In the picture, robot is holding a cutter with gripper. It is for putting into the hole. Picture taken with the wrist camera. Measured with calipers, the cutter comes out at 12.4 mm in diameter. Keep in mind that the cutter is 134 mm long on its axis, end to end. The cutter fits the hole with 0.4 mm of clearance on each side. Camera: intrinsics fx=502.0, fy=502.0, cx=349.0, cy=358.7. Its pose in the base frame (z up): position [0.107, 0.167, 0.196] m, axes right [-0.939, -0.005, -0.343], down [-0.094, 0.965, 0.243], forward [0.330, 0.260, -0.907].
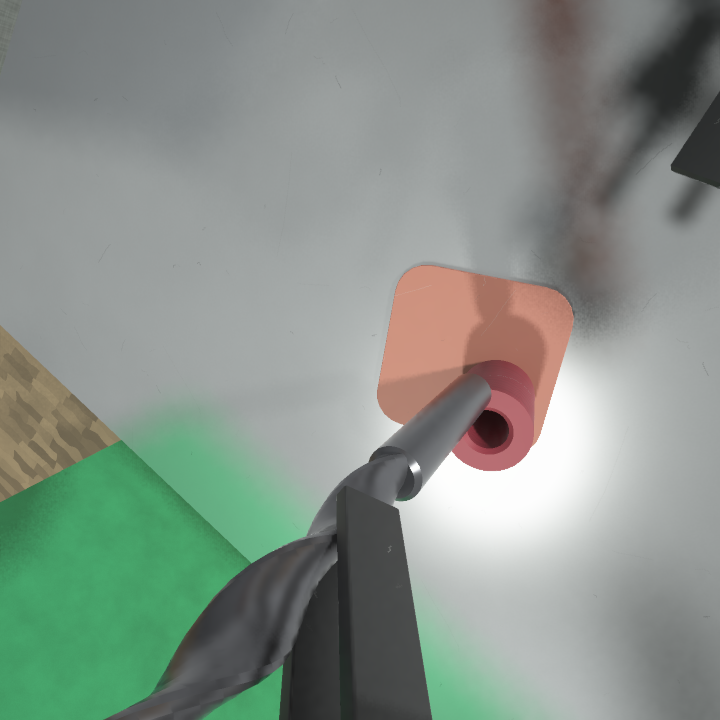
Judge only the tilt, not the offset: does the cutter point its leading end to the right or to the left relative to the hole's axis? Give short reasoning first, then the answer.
Leading end at (472, 391)
50 mm back along its center line: (410, 456)
If it were straight, that would be at (444, 460)
The difference has a component of 33.5 px to the left
At about 4.61 px/mm, that's 33.5 / 4.61 = 7.3 mm
Its rear end leans asin(7.3 / 50) = 8° that way, so its leading end points to the right
Final answer: right

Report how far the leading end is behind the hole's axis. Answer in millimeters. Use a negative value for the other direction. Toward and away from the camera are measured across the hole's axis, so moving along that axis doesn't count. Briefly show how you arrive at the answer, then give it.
Leading end at (472, 391), hole at (487, 431)
Gap along the axis ≈ 4.4 mm
Pushed straight in, it lands at (473, 387)
Its miss has a component of 37.5 px toward the viewer
Scale that way ≈ 2.94 px/mm
Offset = 37.5 / 2.94 = 12.8 mm
Final answer: -12.8

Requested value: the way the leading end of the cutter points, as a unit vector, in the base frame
[-0.15, -0.01, -0.99]

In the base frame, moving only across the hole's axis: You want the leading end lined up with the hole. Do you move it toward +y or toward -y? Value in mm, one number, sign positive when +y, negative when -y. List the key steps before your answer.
Move to the right ≈ 8.0 mm, along [-0.98, 0.21, 0.00]
Move away from the viewer ≈ 12.7 mm, along [0.21, 0.98, 0.00]
y: 8.0 × 0.21 + 12.7 × 0.98 = 14.1 mm
Final answer: 14.1

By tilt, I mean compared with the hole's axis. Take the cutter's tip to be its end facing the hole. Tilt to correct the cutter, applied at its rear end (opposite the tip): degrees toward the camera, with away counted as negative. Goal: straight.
2°

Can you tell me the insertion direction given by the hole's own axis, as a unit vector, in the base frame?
[0.00, 0.00, -1.00]

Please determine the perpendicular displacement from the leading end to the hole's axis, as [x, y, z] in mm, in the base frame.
[-5.2, 14.1, 0.0]
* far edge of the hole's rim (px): (481, 449)
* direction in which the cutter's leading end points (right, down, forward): [0.48, -0.24, 0.84]
